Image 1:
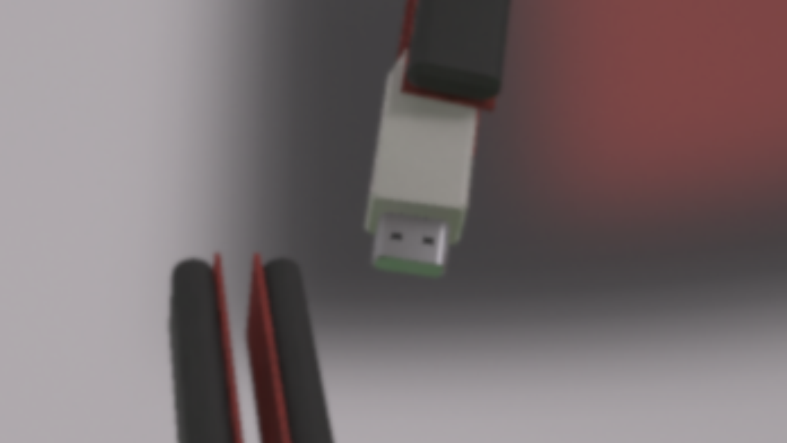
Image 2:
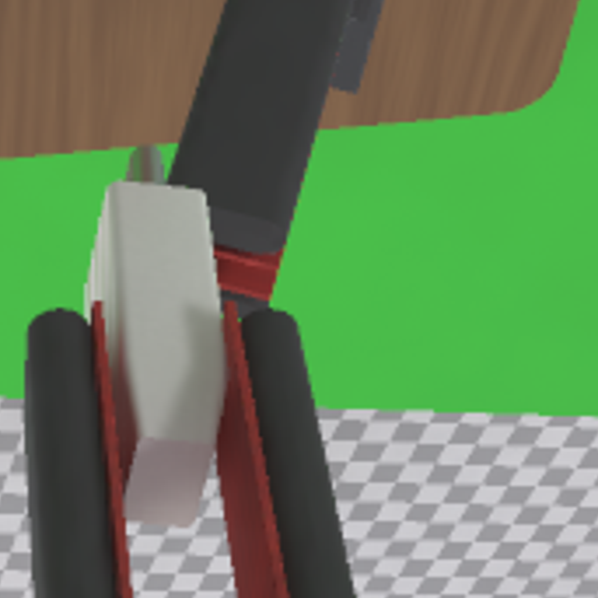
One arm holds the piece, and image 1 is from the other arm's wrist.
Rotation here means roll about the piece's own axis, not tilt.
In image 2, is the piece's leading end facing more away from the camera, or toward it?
away

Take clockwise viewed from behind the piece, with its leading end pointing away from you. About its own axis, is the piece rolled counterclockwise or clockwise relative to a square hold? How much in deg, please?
clockwise, 6.8 deg

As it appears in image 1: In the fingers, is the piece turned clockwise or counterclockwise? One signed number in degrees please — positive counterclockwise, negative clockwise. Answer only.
6.8

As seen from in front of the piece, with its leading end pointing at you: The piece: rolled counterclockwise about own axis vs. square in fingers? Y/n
yes
